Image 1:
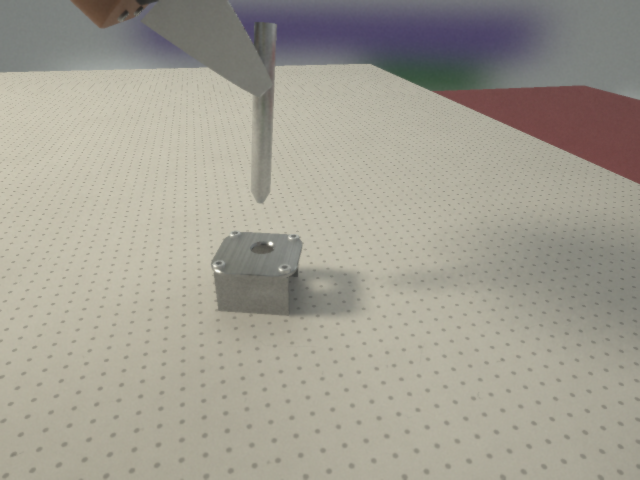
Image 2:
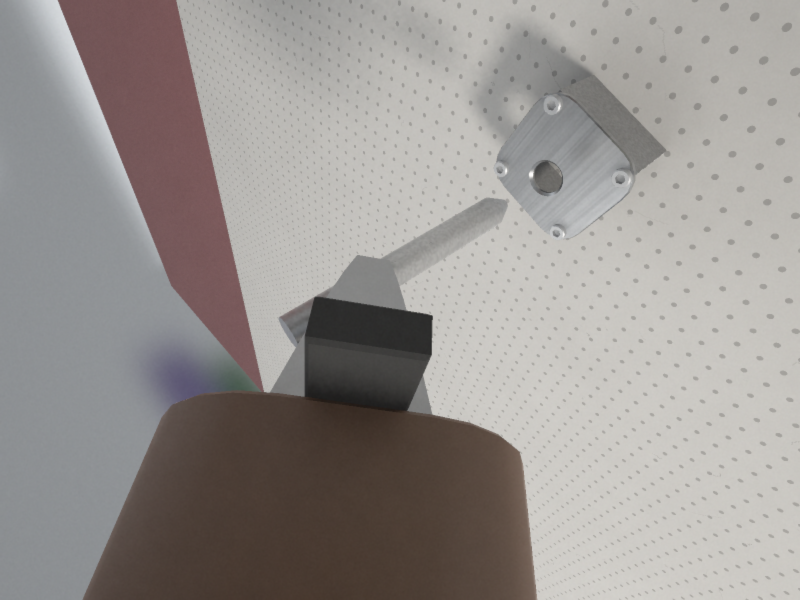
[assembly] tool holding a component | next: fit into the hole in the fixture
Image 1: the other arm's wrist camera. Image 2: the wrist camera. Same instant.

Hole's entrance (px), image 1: (262, 247)
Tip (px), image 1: (260, 202)
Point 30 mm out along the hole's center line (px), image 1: (259, 195)
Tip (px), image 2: (503, 204)
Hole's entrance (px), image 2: (545, 178)
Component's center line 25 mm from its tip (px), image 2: (447, 237)
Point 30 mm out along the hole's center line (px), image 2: (496, 209)
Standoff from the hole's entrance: 26.2 mm
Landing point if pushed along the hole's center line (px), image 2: (545, 178)
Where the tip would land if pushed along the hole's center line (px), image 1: (262, 247)
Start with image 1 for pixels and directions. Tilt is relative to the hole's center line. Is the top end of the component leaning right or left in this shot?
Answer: Right.
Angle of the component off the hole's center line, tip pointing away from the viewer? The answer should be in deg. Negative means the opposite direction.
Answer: -8
